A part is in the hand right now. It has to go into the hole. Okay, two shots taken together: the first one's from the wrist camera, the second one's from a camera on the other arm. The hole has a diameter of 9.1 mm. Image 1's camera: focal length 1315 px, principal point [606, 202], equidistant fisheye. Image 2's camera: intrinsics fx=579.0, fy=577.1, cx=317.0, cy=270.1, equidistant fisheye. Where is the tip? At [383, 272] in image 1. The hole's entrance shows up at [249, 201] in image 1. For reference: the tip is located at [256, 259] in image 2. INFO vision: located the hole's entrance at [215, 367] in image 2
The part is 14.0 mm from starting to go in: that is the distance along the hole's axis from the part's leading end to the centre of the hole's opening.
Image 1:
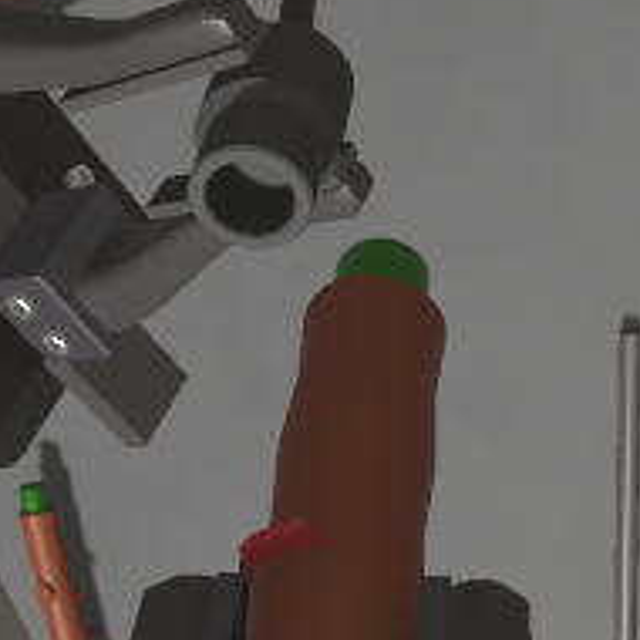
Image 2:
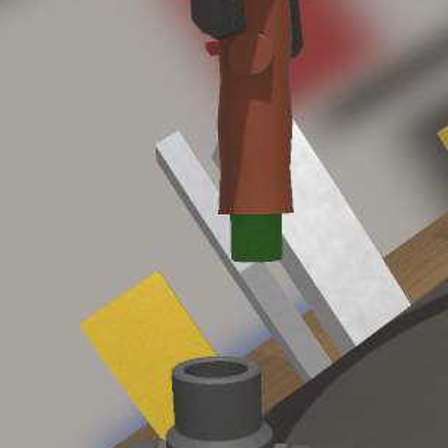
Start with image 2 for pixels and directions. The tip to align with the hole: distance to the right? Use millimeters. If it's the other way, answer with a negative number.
-6.7

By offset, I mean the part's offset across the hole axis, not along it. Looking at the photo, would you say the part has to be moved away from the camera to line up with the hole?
No

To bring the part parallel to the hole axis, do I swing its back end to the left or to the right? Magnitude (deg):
right, 1°
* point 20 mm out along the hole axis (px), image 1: [211, 339]
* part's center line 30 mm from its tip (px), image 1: [346, 538]
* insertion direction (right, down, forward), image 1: [-0.04, -0.60, 0.80]
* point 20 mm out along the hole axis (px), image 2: [211, 227]
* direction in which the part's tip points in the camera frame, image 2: [0.01, 0.99, 0.12]
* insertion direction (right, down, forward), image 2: [0.00, 0.99, 0.12]
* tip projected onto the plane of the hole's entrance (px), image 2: [258, 343]
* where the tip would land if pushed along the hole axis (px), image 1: [396, 179]
